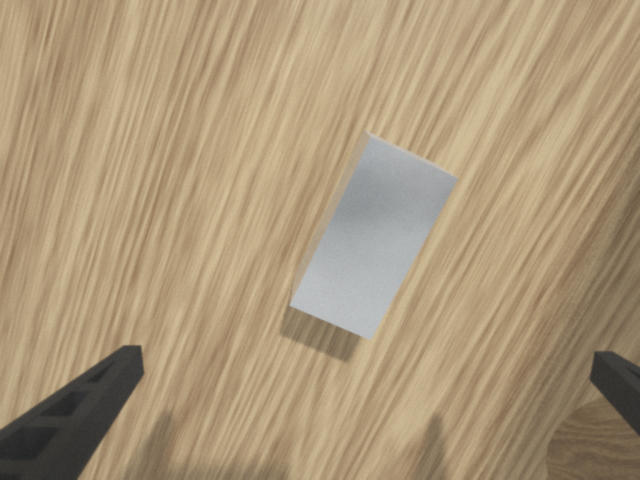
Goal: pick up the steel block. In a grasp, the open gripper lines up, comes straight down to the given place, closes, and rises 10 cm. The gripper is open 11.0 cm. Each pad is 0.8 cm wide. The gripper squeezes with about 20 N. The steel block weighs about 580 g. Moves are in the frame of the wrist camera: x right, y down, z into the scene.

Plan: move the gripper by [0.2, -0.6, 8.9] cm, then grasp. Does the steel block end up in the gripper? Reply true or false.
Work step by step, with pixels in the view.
Open fingertips: [220, 295] and [480, 298]
Their height above the table: 0.6 cm
Way in: clear.
The fingers overlap it by 2.7 cm from their tips.
They meet a corner or a slope.
That's too steep for friction to hold.
Answer: false

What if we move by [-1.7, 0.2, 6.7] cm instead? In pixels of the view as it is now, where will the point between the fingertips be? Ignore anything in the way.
[304, 324]

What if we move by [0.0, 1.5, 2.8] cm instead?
[357, 389]
